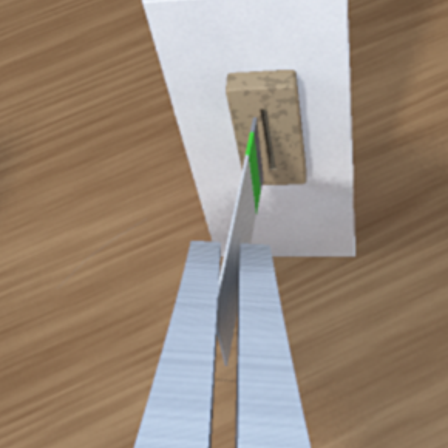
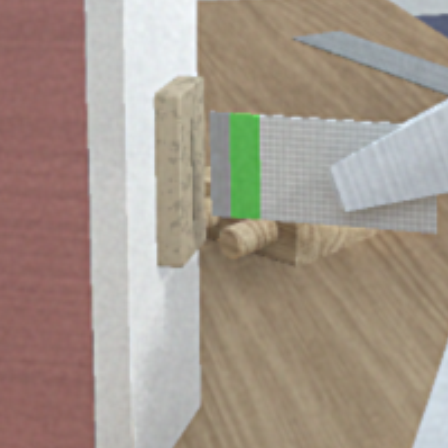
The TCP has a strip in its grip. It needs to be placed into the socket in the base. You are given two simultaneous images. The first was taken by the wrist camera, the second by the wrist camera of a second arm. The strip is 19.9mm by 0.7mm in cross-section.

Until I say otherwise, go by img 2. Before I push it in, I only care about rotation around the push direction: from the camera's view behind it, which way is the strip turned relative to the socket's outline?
Clockwise

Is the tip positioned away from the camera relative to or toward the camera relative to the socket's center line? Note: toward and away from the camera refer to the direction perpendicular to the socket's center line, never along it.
Toward

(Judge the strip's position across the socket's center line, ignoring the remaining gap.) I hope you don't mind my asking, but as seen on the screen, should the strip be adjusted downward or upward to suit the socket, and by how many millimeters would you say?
Downward, 2 mm

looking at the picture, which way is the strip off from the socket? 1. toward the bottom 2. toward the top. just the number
2

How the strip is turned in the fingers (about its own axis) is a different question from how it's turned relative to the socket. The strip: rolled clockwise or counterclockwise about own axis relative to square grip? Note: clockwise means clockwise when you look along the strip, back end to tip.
Counterclockwise

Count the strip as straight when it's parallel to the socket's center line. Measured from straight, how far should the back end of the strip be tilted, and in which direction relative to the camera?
7°, away from the camera
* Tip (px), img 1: (258, 148)
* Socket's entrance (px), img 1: (268, 140)
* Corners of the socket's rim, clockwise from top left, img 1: (260, 109), (266, 109), (275, 169), (269, 169)
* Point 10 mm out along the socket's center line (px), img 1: (266, 177)
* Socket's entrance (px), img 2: (193, 171)
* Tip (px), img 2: (211, 163)
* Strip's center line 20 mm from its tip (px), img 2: (311, 171)
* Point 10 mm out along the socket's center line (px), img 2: (244, 174)
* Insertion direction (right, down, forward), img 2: [-0.99, -0.04, 0.11]
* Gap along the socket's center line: 4 mm
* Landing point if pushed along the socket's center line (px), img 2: (190, 162)
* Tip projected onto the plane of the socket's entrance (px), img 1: (259, 134)

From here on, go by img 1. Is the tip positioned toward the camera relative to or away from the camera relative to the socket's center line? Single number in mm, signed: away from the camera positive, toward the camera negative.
-2

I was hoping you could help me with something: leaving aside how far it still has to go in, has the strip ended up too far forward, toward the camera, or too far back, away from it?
forward
